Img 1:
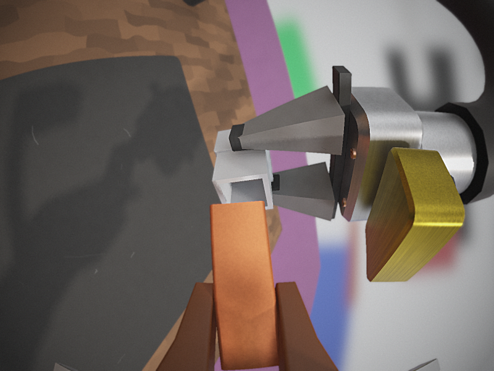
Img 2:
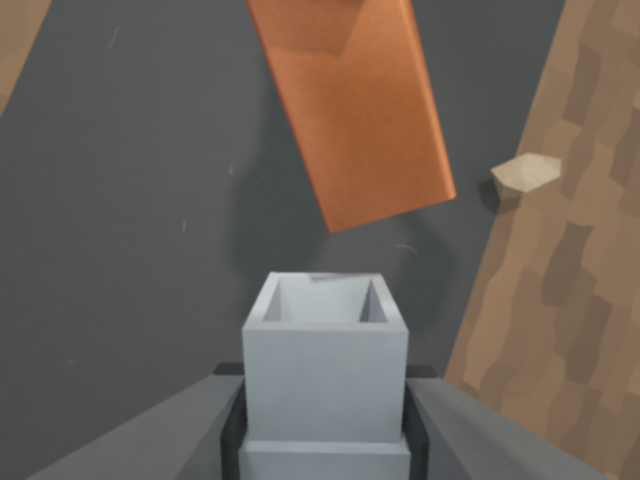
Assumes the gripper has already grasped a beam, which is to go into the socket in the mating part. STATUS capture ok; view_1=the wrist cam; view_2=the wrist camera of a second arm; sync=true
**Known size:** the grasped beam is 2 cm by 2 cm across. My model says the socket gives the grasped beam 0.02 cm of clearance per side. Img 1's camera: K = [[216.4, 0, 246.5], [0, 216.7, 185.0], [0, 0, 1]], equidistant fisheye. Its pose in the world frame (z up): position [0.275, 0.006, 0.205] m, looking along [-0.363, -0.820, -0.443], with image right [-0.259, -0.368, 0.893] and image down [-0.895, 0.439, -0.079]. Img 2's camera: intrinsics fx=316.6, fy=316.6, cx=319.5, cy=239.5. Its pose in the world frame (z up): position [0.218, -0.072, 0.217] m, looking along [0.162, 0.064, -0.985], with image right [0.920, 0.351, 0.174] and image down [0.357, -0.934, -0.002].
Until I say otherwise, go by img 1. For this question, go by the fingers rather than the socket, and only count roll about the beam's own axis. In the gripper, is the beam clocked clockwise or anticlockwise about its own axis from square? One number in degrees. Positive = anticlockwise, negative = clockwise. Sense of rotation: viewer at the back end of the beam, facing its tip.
-1
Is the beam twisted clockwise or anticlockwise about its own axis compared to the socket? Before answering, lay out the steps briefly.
Across its tip, its midline runs from (212, 213) to (262, 209)
Matched to the socket, that would run from (213, 215) to (262, 208)
So it's rolled about 11° clockwise
So: clockwise
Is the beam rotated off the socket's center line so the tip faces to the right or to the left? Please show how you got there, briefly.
Tip at (237, 211)
50 mm back along its center line: (248, 340)
If it were straight, that would be at (232, 345)
The difference has a component of 17.4 px to the right
At about 3.09 px/mm, that's 17.4 / 3.09 = 5.6 mm
Its back end leans asin(5.6 / 50) = 6° that way, so its tip points to the left
So: left
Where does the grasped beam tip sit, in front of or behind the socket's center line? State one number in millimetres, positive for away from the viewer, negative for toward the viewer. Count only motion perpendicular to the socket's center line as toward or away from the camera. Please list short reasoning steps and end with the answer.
Img 1: tip at (237, 211), socket at (244, 195)
Img 2: tip at (388, 201), socket at (325, 296)
Let g be the gap along the axis, d the offset away from img 1's camera, and s the offset to the right in img 1
s ≈ -2.8 mm
In img 1 it looks 6.4 mm out along the axis: 0.75 g + 0.66 d + 0.01 s = 6.4
In img 2 it looks 11.1 mm across the axis (right is positive): -0.97 d - 0.24 s = 11.1
Solving: g = 18.0 mm, d = -10.8 mm
So: -10.8
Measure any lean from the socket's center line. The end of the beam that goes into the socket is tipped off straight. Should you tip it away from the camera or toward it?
away
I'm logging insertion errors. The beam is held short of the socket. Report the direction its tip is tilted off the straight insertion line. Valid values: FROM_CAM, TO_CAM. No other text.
TO_CAM
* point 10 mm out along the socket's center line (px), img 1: (244, 212)
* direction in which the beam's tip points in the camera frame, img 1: [-0.09, -0.90, 0.43]
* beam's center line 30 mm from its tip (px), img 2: (334, 19)
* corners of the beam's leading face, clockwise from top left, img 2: (342, 204), (437, 175), (458, 196), (326, 234)
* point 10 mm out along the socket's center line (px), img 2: (325, 245)
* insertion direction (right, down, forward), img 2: [0.00, 0.97, 0.24]
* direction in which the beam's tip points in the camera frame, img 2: [0.33, 0.91, 0.26]
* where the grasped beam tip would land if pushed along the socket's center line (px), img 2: (383, 296)
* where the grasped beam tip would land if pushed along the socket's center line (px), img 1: (239, 179)
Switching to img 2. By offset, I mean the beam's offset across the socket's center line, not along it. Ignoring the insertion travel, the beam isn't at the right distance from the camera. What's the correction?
Bring it closer to the camera.
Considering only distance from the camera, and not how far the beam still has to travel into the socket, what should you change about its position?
Move it closer to the camera
